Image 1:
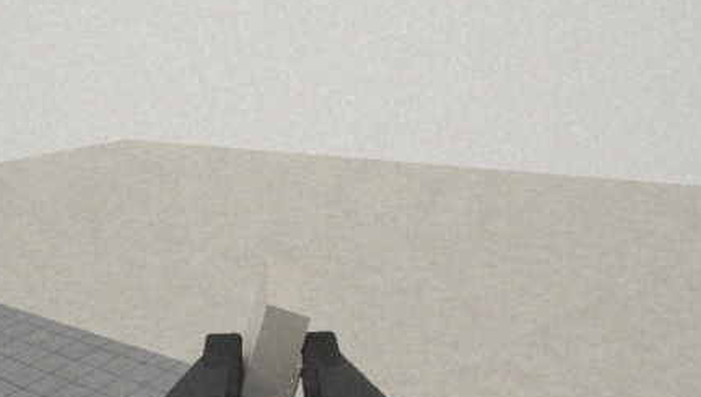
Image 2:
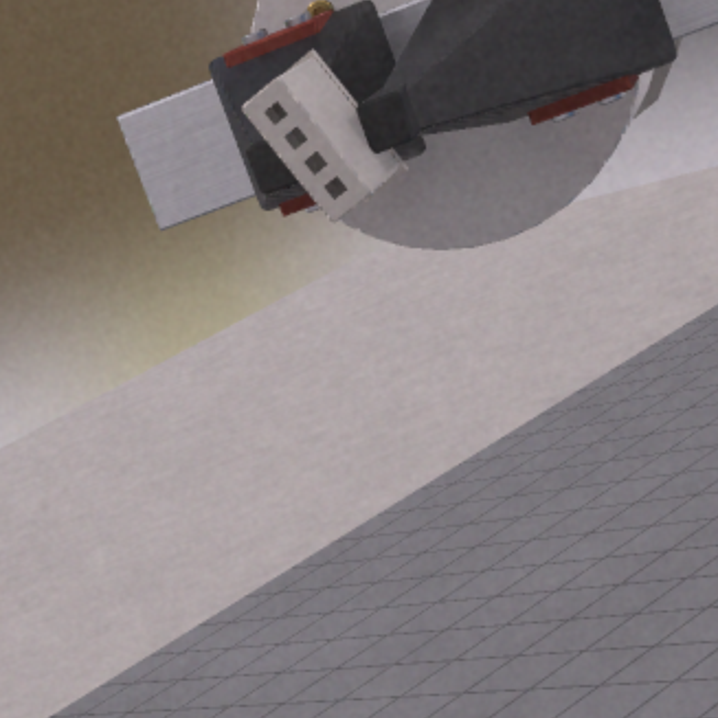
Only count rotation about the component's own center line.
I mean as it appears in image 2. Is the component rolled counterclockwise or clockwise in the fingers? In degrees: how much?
counterclockwise, 19 deg
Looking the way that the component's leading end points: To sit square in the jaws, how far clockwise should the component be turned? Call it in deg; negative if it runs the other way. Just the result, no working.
-19
